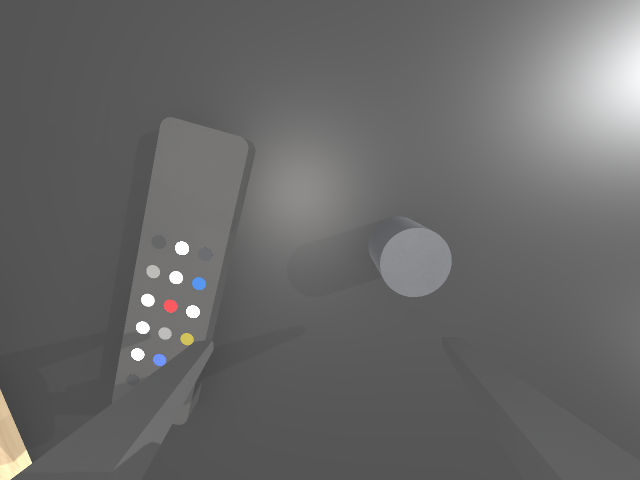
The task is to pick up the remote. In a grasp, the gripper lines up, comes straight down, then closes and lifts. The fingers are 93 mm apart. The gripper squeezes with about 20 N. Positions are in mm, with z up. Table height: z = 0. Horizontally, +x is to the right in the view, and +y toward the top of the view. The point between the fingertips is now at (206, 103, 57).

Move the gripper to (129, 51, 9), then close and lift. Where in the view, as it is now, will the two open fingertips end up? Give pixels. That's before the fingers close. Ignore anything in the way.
(110, 387) and (271, 385)

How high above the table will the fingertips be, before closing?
9 mm

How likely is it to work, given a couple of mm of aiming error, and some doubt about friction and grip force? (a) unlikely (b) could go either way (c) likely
c

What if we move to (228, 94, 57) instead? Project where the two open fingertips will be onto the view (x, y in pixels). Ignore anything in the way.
(268, 366) and (494, 363)

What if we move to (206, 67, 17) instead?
(240, 370) and (412, 368)

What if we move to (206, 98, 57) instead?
(214, 356) and (441, 353)

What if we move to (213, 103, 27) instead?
(245, 315) and (434, 311)

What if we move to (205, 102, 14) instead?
(237, 307) and (412, 304)

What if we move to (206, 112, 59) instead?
(210, 328) and (445, 324)

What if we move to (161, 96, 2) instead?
(165, 308) and (328, 305)
